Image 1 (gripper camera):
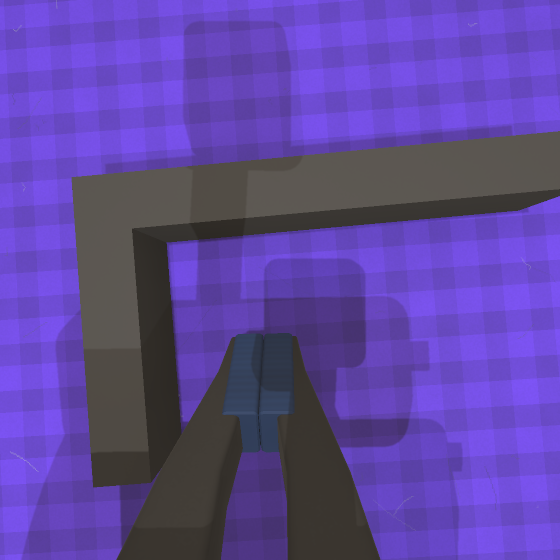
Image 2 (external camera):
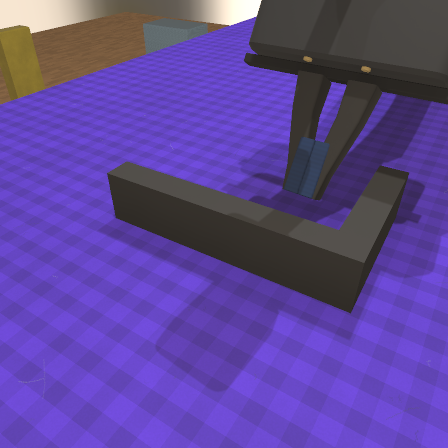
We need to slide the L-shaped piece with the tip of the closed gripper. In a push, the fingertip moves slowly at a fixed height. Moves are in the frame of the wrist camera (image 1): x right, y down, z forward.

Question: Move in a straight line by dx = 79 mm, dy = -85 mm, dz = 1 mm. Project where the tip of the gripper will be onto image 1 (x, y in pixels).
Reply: (496, 100)

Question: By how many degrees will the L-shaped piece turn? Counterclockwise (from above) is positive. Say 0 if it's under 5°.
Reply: 19

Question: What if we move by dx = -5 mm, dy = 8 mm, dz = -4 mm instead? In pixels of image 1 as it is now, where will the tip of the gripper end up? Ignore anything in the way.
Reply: (248, 377)

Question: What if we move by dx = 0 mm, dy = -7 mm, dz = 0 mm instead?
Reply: (264, 332)

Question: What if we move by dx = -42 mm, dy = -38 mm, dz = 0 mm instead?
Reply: (140, 239)

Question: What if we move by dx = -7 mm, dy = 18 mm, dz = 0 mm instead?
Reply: (245, 404)

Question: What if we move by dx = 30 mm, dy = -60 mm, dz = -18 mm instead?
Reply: (366, 156)

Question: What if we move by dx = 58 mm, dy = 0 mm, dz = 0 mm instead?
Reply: (436, 351)
